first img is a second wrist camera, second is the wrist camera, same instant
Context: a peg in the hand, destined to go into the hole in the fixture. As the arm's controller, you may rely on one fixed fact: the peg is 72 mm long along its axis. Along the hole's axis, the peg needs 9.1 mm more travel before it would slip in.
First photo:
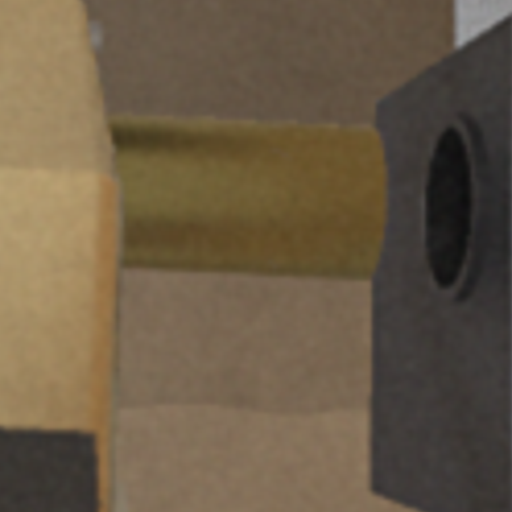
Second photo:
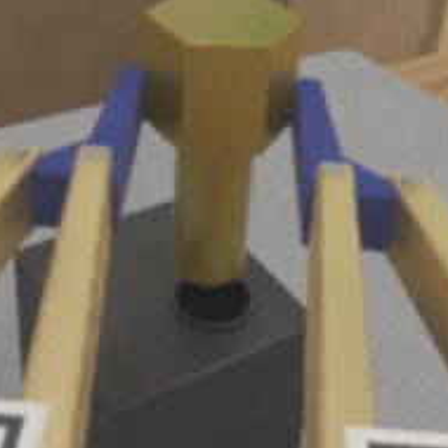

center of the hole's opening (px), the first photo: (447, 207)
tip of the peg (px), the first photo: (367, 204)
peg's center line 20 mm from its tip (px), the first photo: (212, 196)
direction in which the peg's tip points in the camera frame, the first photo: [1.00, 0.05, -0.02]
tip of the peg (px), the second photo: (207, 259)
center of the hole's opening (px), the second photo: (212, 295)
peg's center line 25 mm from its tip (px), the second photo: (212, 183)
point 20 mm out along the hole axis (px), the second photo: (217, 237)
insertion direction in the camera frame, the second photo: [-0.06, 0.89, 0.45]
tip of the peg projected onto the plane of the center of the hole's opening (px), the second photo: (205, 285)
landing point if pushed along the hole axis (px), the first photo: (437, 207)
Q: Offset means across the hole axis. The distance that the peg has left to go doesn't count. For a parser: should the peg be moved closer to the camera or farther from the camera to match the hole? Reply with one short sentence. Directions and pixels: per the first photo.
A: It should be moved closer to the camera.
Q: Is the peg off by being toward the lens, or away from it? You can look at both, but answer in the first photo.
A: Away from the lens, 4 mm.
